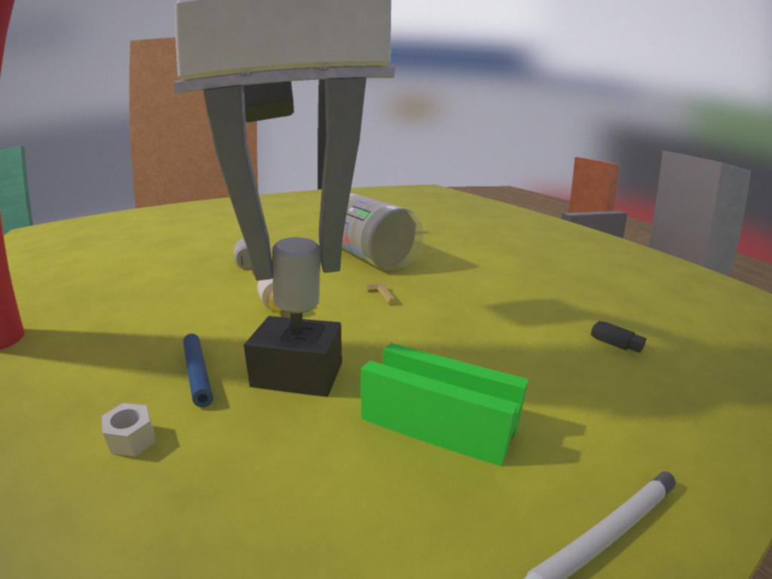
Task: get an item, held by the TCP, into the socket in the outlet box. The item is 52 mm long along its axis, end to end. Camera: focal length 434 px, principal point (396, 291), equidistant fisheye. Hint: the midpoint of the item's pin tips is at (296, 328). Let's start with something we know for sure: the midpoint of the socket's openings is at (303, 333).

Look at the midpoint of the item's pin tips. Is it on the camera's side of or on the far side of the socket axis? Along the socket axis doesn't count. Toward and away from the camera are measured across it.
far side
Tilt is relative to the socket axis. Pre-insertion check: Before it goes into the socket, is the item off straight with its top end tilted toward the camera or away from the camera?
Its top end is tilted 5° toward the camera.
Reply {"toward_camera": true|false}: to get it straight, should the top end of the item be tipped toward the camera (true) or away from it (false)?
{"toward_camera": false}
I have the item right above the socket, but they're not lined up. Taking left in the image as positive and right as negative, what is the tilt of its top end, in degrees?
-3°
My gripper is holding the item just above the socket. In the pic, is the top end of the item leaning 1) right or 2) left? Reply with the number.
1
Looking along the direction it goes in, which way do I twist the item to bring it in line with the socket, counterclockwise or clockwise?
Twist it 21° clockwise.
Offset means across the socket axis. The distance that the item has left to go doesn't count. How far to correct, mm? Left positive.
-4 mm
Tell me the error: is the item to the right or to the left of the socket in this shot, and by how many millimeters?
To the left, 4 millimeters
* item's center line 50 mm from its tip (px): (296, 247)
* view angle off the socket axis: 63°
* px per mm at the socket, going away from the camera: 0.8
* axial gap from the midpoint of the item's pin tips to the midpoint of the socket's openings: 2 mm
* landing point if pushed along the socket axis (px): (296, 331)
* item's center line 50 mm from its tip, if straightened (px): (291, 244)
